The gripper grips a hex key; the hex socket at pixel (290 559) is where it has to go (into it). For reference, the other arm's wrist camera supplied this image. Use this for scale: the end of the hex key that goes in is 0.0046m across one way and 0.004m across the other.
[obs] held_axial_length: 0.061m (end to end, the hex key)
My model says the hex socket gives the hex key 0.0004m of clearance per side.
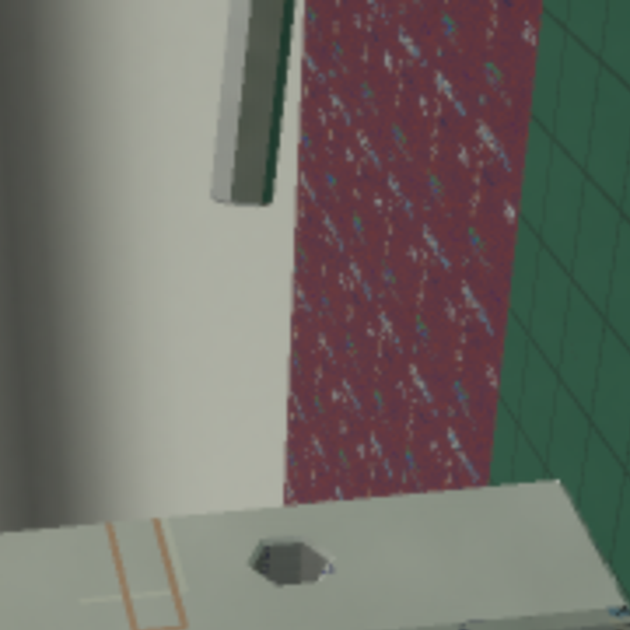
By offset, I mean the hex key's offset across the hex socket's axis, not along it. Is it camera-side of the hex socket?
No.
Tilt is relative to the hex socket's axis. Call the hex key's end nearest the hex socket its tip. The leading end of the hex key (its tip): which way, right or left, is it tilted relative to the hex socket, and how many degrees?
Left, 3°
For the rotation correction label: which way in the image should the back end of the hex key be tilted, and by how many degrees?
Left, 3°
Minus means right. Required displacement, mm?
-4.9 mm
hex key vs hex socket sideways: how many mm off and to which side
4.9 mm, left
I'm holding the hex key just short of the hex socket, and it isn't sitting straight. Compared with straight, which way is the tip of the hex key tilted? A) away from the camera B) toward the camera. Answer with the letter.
B
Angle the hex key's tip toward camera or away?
away
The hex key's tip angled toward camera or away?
toward
